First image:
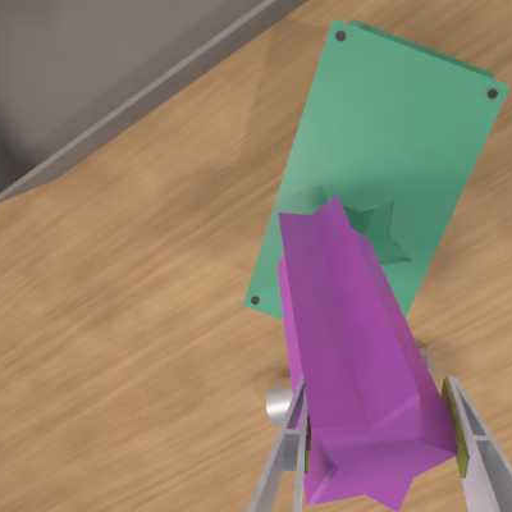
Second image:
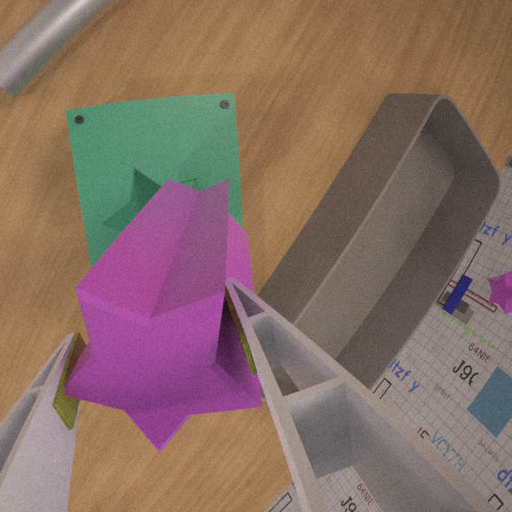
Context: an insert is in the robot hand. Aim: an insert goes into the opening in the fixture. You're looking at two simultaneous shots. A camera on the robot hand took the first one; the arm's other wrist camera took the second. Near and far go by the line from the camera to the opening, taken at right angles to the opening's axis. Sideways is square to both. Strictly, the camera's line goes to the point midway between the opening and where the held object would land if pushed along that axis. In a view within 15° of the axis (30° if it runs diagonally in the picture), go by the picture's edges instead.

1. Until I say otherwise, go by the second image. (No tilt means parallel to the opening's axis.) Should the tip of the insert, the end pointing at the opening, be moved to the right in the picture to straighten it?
No
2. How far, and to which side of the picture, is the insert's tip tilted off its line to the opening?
19.8° to the right
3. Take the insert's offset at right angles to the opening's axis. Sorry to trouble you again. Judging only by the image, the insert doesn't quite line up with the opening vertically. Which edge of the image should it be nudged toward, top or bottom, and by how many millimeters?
Bottom, 1.6 mm
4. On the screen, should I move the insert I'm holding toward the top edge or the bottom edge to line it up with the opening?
bottom
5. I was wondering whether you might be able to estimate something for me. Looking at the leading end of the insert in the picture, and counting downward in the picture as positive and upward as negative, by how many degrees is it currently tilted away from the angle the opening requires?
-2.3°
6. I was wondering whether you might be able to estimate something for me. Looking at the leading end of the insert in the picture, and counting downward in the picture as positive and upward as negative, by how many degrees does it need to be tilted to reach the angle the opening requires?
+2.3°
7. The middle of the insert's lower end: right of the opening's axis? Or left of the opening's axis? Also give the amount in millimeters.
Right, 17.6 mm
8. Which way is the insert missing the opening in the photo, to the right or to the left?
It's missing it to the right.
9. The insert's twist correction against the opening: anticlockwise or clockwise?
The twist correction is clockwise.
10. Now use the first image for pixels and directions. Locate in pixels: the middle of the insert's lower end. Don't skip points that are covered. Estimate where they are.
x=318, y=237
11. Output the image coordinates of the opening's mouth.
x=358, y=240
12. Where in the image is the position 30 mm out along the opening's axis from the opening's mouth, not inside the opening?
x=349, y=267
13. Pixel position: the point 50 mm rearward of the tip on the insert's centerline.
x=336, y=301
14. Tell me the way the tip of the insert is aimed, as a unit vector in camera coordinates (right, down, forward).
[-0.20, -0.42, 0.88]
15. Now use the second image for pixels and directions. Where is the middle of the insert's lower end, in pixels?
x=200, y=217
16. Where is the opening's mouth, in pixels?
x=157, y=215
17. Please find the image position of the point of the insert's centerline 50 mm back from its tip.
x=189, y=253
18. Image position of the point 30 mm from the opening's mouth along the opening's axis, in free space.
x=169, y=230
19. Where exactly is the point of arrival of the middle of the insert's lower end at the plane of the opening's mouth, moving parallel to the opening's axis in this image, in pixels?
x=192, y=211
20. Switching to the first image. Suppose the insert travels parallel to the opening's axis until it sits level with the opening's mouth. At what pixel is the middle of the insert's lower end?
x=324, y=227
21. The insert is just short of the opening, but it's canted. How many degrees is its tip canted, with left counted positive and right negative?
+19.9°
